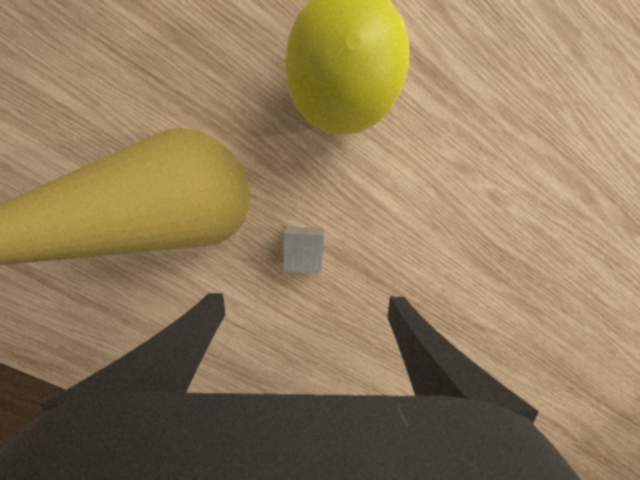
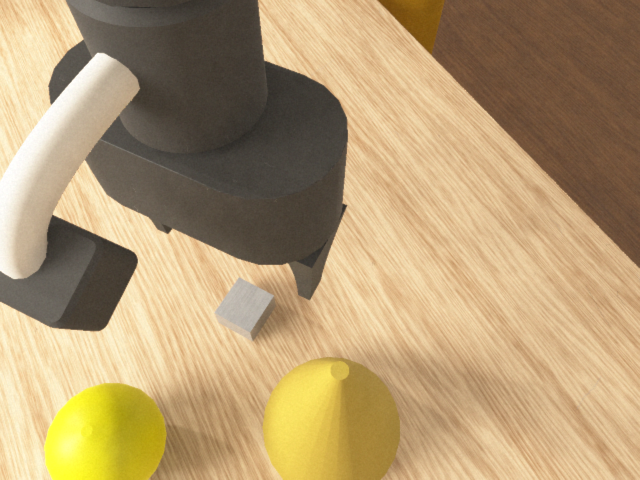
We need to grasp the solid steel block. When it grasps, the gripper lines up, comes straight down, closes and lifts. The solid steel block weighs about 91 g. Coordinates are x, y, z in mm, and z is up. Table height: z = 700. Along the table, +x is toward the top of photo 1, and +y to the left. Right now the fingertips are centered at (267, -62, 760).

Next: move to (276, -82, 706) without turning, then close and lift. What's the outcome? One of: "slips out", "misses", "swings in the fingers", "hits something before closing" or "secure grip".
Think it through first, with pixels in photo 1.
Open fingertips: (280, 248) and (395, 250)
Their height above the table: 6 mm
Way in: clear.
The fingers overlap it by 11 mm from their tips.
Width at the pads: 24 mm
Once gripped, the pads press on it head-on.
Weight: about 91 g
Center of mass: (304, 249), 1 mm horizontally from the middle of where it's gripped
The pads can hold that.
Answer: secure grip

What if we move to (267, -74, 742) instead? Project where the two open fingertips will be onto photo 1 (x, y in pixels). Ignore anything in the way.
(257, 285) and (400, 288)

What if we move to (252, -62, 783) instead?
(208, 366) and (400, 368)
